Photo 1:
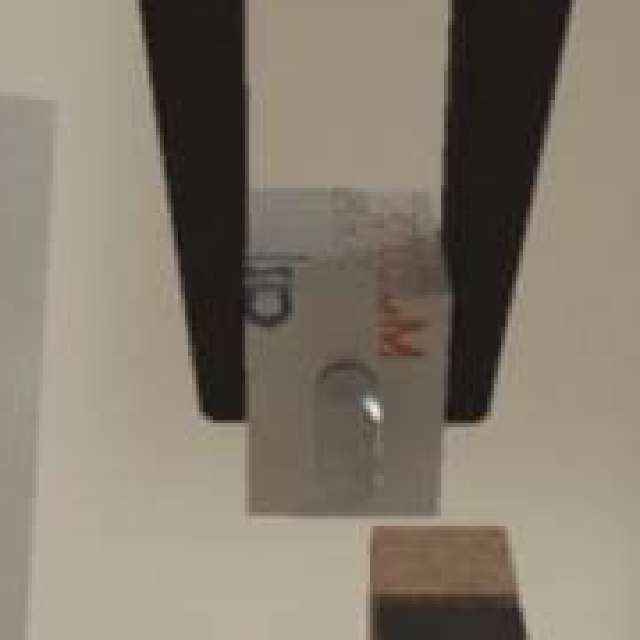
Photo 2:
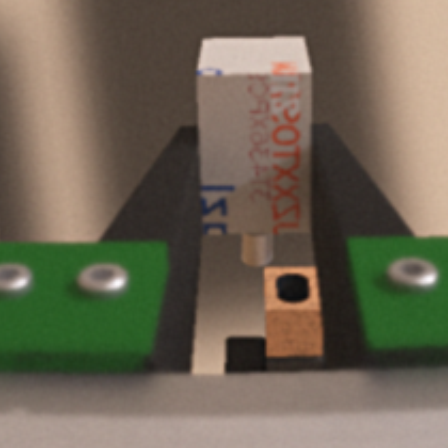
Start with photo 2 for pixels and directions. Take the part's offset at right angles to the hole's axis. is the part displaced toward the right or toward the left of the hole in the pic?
toward the left
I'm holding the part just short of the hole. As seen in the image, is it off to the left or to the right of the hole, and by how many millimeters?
To the left, 6 mm
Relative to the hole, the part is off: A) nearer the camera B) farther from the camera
A
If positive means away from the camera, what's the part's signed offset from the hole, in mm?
-7 mm
